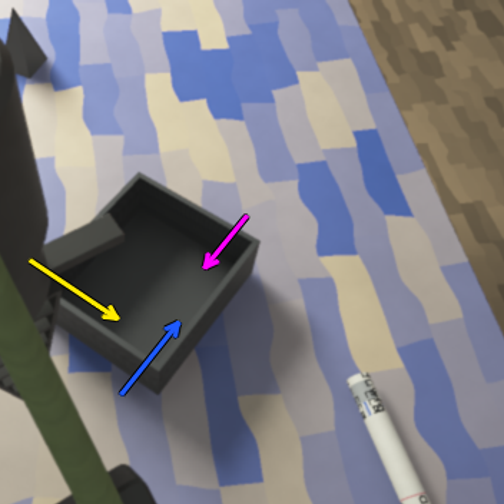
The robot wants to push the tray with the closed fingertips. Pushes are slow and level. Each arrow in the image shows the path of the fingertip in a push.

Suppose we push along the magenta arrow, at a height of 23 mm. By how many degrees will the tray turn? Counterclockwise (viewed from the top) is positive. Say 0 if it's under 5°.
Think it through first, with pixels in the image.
The push goes from [246, 216] to [205, 267].
In the image, it goes mostly down.
The center of mass is at [148, 282]. Projected to the push's height, it's at [147, 277].
The push's line passes right of the center of mass.
Pushing down, right of the center of mass, turns it clockwise.
Answer: -14
